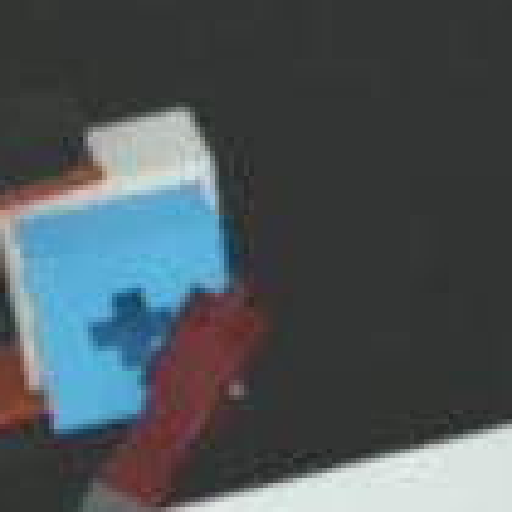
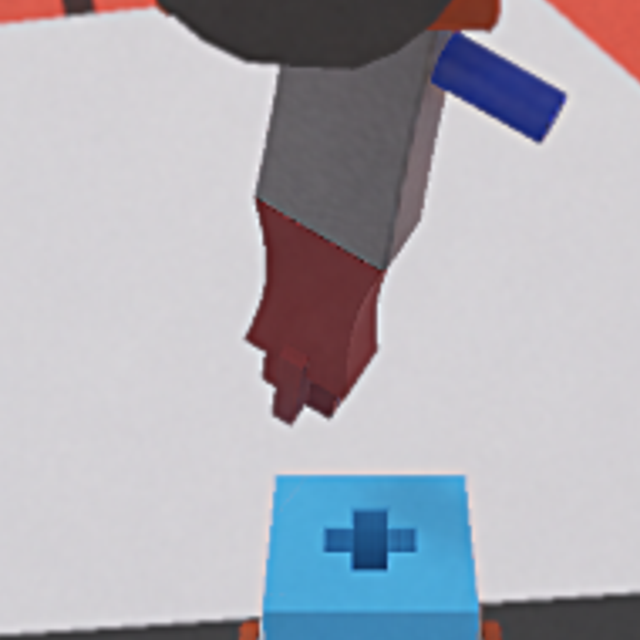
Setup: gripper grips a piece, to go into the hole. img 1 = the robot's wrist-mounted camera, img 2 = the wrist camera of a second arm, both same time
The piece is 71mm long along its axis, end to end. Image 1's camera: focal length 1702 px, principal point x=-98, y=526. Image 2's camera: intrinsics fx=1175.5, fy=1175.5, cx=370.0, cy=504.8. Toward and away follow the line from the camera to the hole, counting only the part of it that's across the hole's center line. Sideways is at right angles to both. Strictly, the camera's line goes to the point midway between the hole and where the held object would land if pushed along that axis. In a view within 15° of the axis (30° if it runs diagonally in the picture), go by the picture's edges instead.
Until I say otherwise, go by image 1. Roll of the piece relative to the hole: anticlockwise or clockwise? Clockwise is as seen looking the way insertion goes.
Clockwise
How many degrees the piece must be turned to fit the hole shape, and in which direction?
28° counterclockwise
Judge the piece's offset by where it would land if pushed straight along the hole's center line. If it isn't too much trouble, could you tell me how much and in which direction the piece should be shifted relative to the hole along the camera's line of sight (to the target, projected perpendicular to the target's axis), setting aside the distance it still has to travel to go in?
5 mm away from the camera
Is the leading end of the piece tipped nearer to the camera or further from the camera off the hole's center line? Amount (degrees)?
Nearer, 3 degrees
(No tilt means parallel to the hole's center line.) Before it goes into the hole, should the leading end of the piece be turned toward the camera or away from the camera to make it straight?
away
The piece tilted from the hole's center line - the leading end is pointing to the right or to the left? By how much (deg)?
Right, 31 degrees
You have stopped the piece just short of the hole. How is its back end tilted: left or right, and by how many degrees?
Left, 31°
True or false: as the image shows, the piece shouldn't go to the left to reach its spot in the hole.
False
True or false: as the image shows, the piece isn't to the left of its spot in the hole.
True
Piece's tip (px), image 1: x=226, y=307
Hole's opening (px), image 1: x=134, y=330
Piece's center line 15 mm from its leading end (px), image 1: x=167, y=418
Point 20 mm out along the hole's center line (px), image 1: x=168, y=437
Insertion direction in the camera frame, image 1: [-0.03, -0.55, 0.84]
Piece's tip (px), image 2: x=301, y=391
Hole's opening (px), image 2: x=370, y=538
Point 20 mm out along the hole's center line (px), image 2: x=370, y=348
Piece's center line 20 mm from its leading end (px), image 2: x=324, y=275
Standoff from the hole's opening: 11 mm
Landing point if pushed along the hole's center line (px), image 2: x=306, y=486
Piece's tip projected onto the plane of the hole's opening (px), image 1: x=204, y=256
